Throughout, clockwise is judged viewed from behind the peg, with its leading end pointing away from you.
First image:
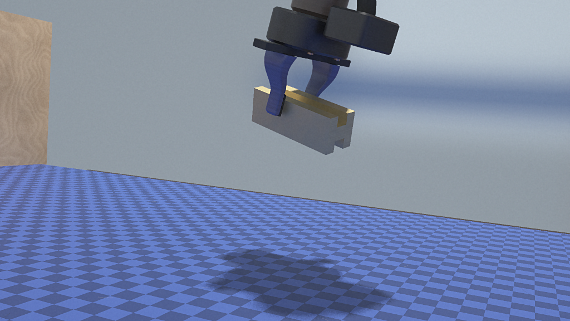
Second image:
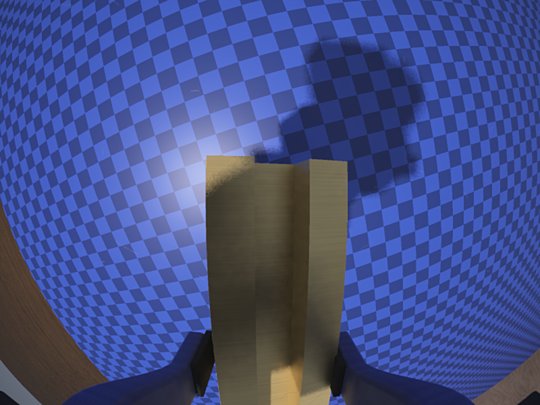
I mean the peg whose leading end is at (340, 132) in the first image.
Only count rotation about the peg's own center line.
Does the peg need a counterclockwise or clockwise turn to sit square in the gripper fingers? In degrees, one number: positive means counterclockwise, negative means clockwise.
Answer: 15
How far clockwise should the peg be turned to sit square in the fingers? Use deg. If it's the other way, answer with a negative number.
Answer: -15
